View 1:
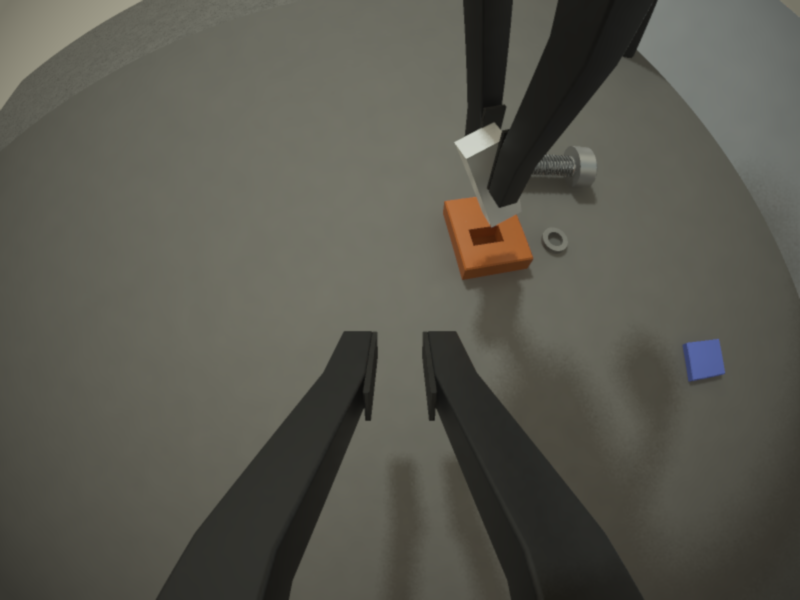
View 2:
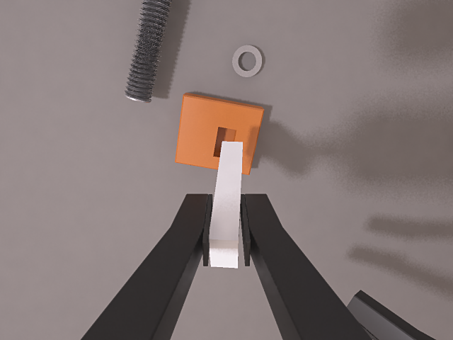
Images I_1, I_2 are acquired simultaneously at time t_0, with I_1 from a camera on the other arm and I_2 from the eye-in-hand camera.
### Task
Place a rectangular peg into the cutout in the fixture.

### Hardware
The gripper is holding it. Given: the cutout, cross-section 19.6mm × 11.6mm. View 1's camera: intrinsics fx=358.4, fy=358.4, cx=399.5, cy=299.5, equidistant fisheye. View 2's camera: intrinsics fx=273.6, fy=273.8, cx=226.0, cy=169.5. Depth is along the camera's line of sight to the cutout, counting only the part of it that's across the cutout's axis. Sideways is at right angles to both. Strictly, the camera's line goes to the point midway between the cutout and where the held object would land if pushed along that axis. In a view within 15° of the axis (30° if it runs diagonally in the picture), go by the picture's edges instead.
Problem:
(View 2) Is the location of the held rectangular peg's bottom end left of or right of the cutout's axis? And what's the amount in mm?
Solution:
4.3 mm right
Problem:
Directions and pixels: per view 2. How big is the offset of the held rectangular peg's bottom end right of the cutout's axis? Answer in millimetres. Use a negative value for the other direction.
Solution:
4.3
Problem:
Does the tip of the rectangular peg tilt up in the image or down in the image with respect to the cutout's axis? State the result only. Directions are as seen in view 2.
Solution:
Up
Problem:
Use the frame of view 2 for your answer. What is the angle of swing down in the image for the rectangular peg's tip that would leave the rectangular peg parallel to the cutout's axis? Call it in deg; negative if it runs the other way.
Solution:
21
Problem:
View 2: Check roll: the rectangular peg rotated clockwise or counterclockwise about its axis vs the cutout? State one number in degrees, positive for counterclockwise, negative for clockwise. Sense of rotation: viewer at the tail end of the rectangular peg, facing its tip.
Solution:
10
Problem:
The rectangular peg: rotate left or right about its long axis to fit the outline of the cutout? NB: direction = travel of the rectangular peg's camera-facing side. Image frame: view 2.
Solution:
Right
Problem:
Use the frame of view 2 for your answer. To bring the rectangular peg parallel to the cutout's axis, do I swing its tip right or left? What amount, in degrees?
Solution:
4 deg left
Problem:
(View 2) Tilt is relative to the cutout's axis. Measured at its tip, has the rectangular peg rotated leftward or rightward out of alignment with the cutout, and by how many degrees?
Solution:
Rightward, 4°
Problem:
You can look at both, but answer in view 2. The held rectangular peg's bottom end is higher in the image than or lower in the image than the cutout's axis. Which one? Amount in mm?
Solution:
1.2 mm higher
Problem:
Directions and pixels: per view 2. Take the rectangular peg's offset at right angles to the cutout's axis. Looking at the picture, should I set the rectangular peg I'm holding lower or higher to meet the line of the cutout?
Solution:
lower
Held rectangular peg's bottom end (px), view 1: [502, 212]
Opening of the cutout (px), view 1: [486, 235]
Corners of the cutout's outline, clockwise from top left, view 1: [468, 229], [498, 225], [504, 241], [473, 245]
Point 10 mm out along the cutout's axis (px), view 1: [489, 226]
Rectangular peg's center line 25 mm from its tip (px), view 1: [494, 185]
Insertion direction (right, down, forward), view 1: [0.03, 0.36, 0.93]
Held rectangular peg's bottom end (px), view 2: [232, 155]
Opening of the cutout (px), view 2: [224, 143]
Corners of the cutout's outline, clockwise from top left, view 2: [218, 126], [236, 130], [230, 159], [213, 156]
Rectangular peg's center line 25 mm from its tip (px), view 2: [229, 189]
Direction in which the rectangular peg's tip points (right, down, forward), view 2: [0.07, -0.66, 0.75]
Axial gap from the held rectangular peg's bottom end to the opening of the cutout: 29.8 mm
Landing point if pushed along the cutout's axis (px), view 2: [231, 141]
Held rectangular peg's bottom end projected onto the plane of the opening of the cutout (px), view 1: [491, 240]
